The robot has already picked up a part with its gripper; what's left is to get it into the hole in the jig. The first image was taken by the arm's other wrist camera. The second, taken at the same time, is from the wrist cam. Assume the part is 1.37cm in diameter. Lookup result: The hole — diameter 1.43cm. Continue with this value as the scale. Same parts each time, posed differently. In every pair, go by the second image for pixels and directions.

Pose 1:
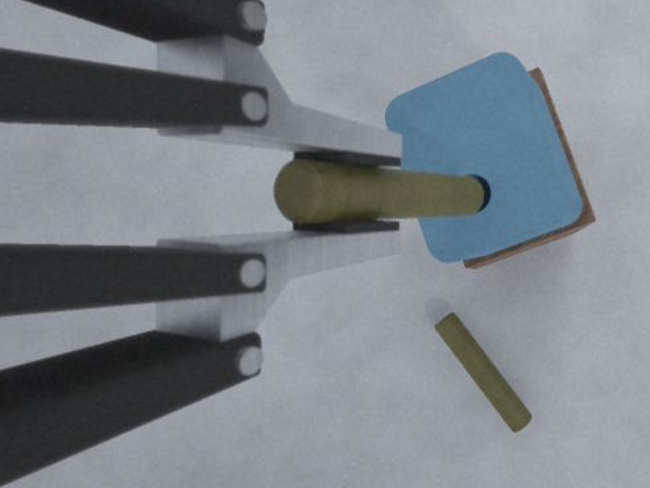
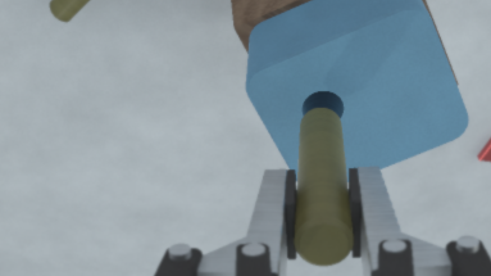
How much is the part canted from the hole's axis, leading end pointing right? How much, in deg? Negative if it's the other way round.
2
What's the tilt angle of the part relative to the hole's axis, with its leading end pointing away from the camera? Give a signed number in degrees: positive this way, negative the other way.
10
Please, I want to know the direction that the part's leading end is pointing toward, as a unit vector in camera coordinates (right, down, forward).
[0.02, -0.28, 0.96]

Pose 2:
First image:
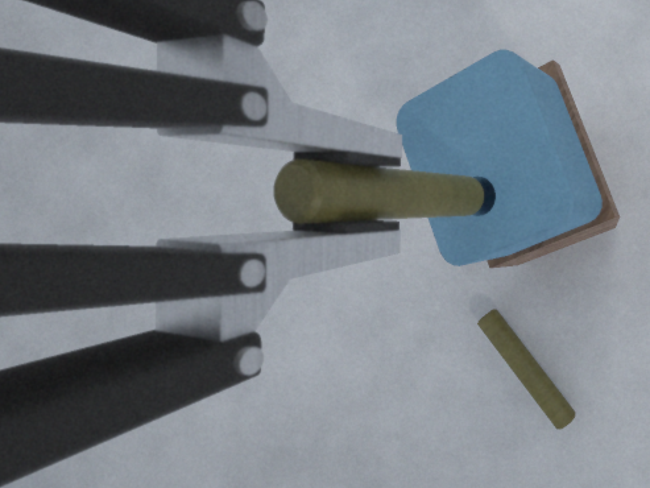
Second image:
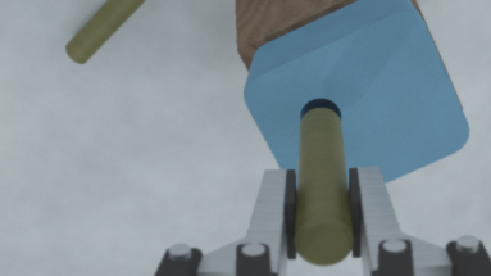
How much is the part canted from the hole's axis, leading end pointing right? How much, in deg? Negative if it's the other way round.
0
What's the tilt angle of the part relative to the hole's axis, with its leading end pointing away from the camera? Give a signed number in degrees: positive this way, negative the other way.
0
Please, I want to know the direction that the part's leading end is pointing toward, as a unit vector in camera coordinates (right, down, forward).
[0.02, -0.28, 0.96]

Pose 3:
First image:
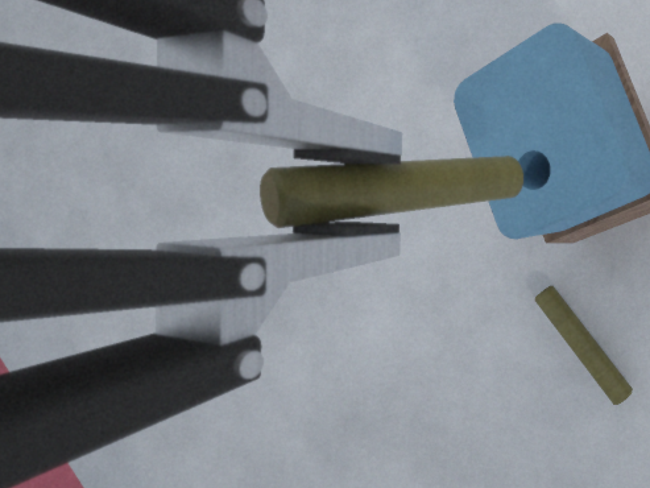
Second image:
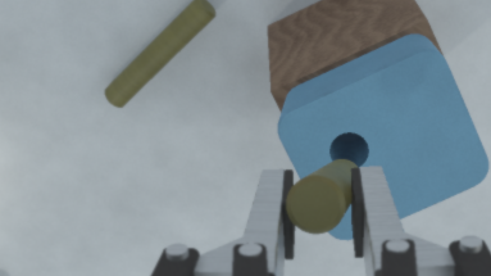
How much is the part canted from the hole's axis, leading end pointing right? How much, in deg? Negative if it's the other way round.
5
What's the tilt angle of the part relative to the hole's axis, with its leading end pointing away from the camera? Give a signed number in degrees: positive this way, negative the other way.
16
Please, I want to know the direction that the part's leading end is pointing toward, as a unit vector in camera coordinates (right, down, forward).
[0.15, 0.10, 0.98]

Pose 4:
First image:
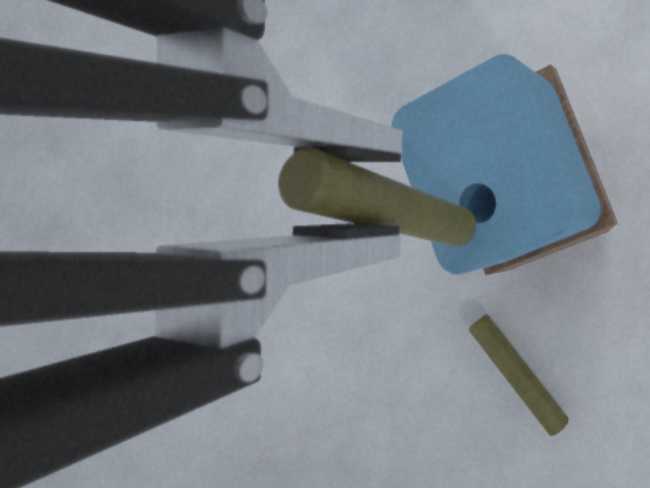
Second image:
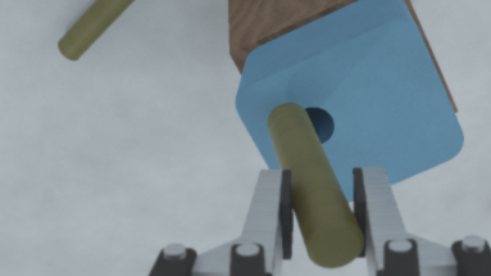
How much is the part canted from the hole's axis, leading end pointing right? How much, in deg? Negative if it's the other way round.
-11
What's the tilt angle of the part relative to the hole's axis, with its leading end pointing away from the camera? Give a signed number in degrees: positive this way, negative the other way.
0
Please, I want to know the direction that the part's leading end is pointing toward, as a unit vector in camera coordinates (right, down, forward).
[-0.17, -0.31, 0.93]
